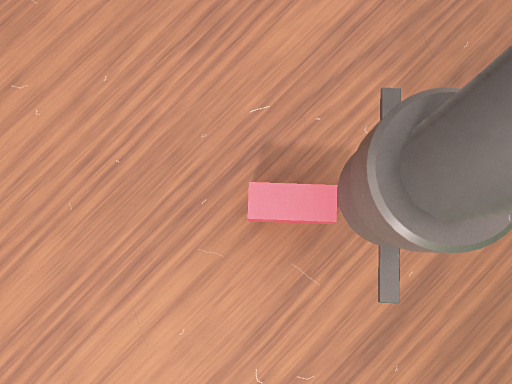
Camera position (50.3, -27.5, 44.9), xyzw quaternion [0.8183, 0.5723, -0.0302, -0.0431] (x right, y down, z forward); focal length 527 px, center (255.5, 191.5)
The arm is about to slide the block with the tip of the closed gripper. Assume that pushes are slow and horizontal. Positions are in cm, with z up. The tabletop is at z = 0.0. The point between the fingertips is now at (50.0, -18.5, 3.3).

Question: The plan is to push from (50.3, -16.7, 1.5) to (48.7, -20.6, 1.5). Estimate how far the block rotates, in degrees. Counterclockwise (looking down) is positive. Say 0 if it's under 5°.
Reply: 0
